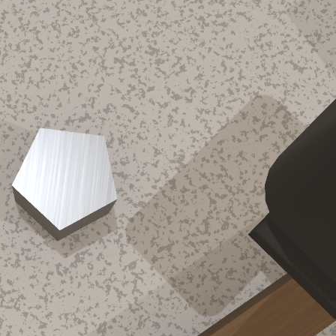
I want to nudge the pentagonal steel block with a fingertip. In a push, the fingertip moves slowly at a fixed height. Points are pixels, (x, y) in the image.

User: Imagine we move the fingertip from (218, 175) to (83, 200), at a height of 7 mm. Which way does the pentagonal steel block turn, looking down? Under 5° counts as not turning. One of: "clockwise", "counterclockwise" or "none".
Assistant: clockwise
